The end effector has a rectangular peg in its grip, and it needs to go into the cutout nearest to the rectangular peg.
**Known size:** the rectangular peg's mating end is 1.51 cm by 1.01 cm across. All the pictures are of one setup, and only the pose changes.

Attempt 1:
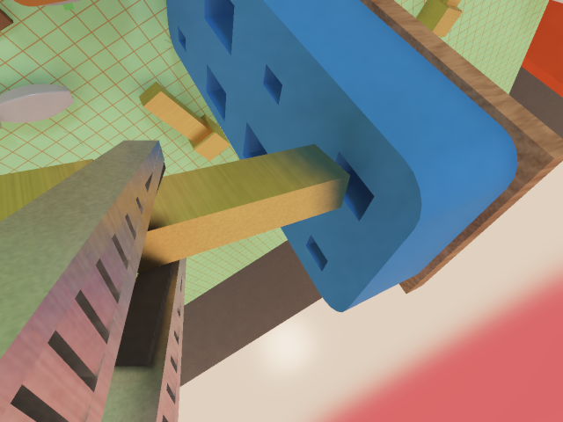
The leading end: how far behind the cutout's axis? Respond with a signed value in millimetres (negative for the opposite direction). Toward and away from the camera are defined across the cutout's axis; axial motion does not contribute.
-2.0

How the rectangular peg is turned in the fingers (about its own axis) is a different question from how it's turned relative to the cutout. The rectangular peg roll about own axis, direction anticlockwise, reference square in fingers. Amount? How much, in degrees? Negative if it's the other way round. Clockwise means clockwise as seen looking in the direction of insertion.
0

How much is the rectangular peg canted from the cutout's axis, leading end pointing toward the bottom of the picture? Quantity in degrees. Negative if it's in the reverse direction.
2

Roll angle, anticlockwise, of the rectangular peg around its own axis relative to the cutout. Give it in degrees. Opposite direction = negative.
13
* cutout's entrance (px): (349, 186)

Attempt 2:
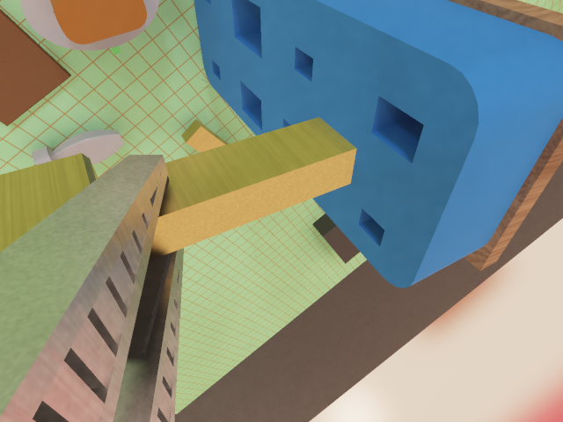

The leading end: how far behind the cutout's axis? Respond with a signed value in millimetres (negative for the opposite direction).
0.0

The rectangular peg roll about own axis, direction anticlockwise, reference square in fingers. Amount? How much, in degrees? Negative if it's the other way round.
0

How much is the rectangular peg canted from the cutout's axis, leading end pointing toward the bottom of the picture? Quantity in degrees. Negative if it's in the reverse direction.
0

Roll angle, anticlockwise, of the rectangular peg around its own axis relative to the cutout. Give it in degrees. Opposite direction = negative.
0
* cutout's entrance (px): (395, 129)

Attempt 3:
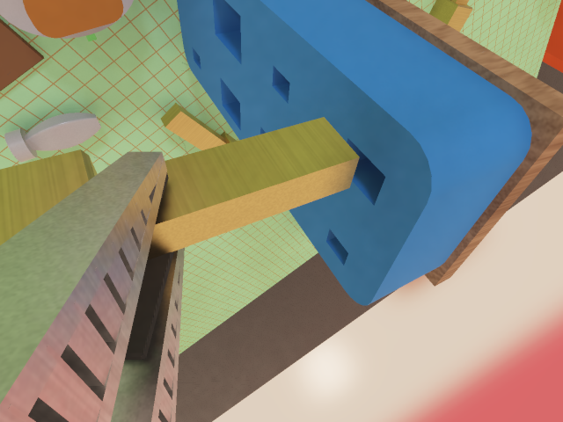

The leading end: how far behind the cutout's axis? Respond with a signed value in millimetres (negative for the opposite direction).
-8.9

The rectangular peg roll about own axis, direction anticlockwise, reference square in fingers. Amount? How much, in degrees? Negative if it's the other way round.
-8

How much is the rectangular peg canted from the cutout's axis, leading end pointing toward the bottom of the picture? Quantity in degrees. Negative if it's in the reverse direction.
1

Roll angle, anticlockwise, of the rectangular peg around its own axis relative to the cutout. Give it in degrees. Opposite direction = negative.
-1
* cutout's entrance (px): (361, 171)

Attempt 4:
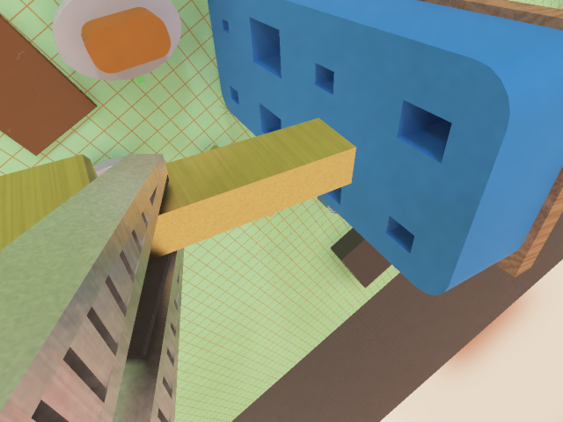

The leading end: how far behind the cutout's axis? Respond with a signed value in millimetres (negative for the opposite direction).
1.5

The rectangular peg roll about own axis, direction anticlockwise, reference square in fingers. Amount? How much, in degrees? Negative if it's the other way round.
2

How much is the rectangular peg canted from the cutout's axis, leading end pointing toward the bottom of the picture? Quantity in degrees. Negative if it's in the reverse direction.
0

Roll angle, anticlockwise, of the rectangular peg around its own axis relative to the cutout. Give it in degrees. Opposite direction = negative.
-3
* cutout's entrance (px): (421, 130)

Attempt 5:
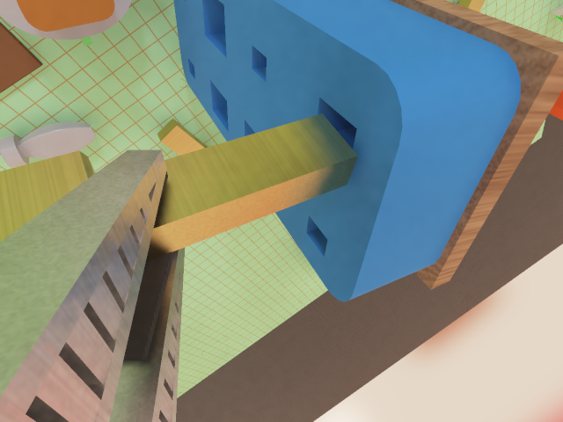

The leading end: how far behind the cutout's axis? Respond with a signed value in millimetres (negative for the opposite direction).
-2.2

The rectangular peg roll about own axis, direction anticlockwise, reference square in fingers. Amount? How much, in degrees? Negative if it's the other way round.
-11

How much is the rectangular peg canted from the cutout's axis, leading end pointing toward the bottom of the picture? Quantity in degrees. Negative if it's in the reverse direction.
-4

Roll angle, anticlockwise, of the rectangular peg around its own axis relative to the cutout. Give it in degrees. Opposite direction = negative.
-11
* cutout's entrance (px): (333, 132)

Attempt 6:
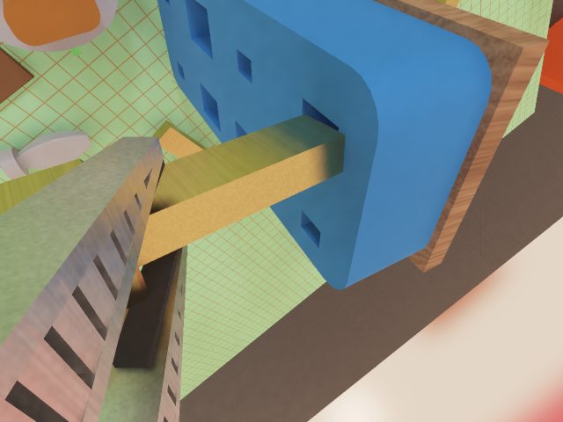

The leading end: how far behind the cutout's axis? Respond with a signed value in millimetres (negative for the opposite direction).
-3.2

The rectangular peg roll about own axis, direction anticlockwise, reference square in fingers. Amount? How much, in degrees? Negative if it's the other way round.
6

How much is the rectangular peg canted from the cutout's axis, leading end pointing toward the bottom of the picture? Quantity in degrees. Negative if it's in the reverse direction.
-3

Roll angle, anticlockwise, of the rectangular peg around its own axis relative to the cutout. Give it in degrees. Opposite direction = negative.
7
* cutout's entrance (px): (318, 131)

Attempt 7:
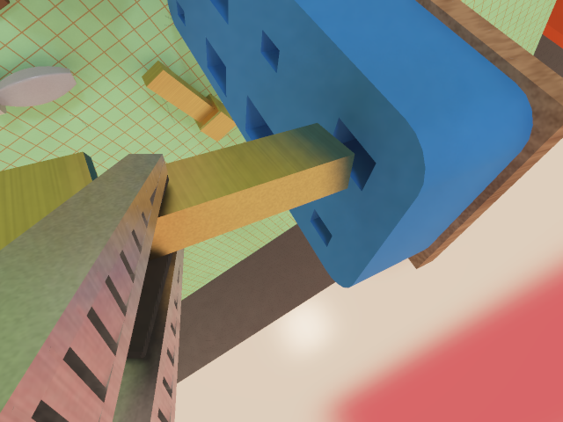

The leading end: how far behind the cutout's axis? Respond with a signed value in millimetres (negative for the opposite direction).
-1.8

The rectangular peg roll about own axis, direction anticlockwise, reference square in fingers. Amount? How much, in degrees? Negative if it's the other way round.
0

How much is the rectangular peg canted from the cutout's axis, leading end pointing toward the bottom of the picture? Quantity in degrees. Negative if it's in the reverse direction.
1

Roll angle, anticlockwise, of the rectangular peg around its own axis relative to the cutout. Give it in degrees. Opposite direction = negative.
14
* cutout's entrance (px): (350, 154)

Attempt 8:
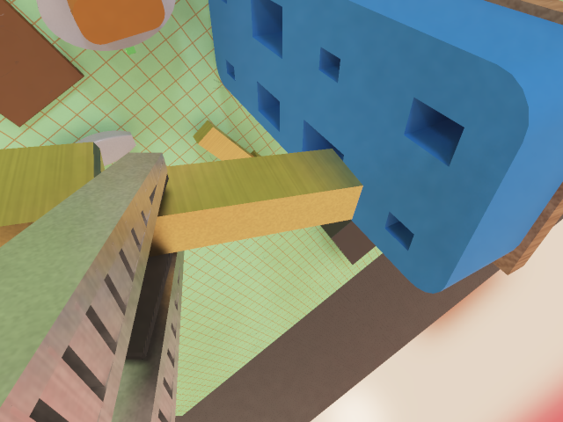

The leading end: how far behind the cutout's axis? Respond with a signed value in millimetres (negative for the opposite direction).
5.1

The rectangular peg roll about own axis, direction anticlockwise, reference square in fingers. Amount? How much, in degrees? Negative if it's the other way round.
1

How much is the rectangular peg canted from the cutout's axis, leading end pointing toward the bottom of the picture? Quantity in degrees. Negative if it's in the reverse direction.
11

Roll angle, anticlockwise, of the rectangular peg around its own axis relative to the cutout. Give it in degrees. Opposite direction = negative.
0
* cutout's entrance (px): (431, 131)
